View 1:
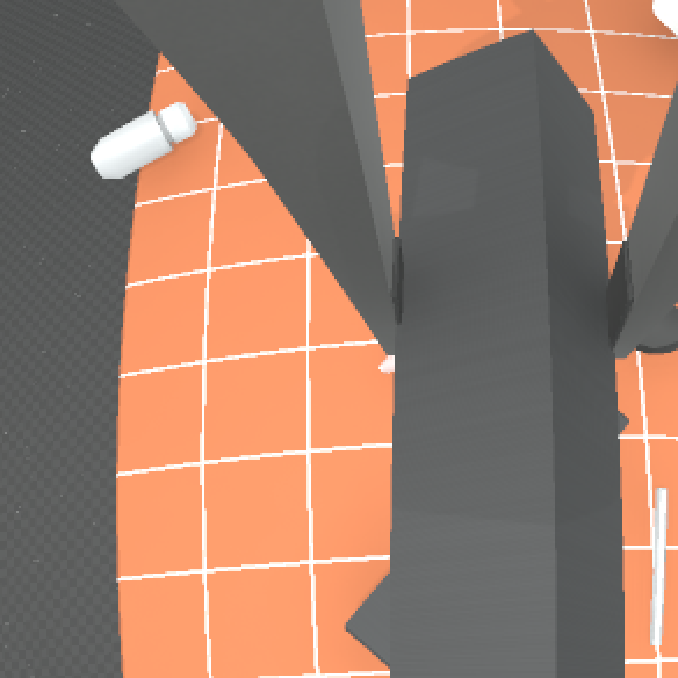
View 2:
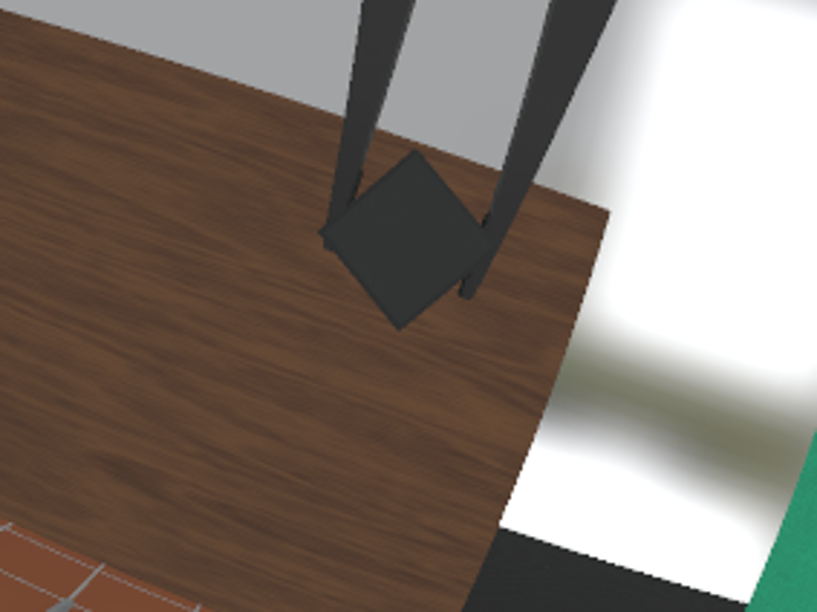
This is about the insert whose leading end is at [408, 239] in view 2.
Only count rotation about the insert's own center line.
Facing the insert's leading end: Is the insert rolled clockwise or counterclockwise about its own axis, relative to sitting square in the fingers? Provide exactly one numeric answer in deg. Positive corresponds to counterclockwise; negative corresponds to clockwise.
-31
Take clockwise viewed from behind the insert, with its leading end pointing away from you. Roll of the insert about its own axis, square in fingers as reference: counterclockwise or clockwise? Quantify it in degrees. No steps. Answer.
Counterclockwise, 31°
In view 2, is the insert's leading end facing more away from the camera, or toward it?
Toward
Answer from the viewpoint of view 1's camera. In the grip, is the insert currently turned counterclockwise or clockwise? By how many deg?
Counterclockwise, 31°
